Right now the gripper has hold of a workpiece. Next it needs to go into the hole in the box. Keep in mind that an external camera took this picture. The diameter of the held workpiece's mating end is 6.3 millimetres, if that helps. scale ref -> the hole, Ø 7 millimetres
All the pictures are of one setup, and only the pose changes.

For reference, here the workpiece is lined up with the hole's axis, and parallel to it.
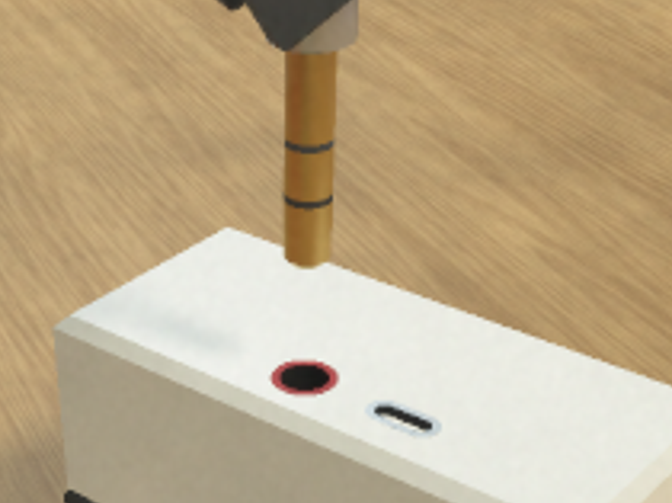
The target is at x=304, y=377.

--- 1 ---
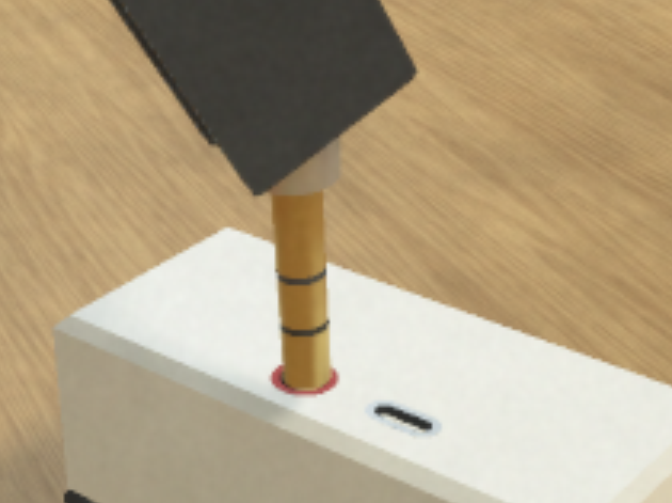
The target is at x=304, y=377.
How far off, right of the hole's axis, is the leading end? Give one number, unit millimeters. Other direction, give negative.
0.4
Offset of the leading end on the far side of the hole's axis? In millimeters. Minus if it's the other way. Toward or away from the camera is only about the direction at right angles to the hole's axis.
-8.6
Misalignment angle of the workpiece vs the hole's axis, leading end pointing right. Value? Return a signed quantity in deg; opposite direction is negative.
3.8
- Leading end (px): x=307, y=382
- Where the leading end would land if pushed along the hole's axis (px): x=306, y=411
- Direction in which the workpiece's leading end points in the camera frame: [0.10, 0.78, 0.62]
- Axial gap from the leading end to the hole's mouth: 4.7 mm

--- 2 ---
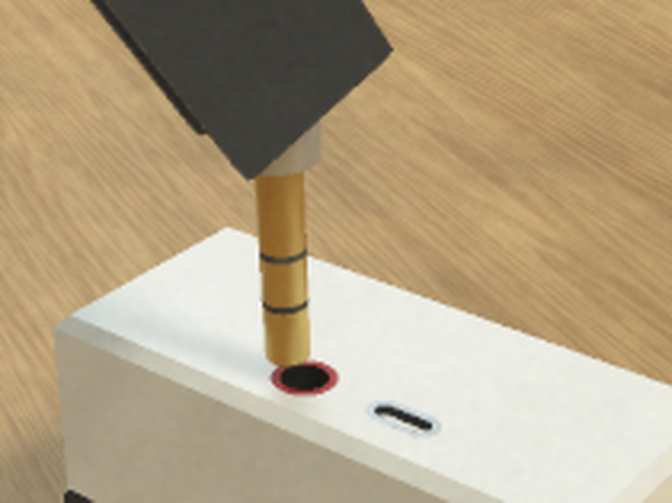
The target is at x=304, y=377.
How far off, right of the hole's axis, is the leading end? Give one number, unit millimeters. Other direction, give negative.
-2.3
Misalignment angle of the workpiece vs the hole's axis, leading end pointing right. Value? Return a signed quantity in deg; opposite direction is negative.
3.0
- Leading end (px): x=288, y=359
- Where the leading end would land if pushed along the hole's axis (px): x=287, y=377
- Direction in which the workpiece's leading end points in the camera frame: [0.08, 0.79, 0.61]
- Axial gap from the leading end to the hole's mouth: 2.9 mm

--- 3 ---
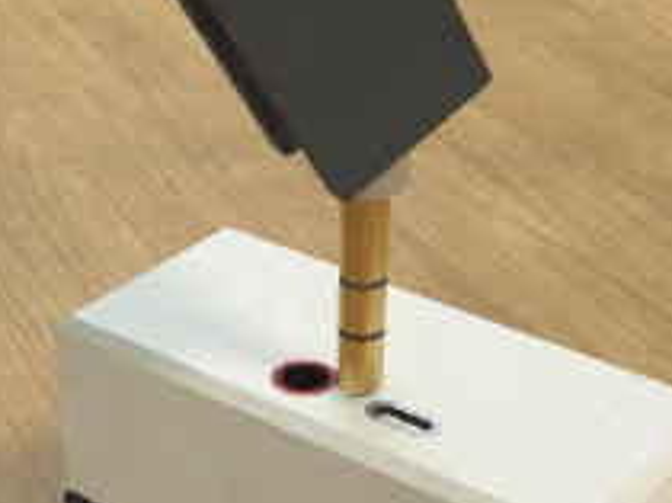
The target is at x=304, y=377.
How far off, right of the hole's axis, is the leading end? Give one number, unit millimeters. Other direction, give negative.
7.6
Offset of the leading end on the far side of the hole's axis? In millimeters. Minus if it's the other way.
-3.3
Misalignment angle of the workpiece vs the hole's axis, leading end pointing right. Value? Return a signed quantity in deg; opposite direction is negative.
0.8
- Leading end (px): x=359, y=388
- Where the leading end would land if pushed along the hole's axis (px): x=359, y=391
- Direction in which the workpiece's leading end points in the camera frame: [0.04, 0.81, 0.58]
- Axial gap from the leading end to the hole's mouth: 0.5 mm
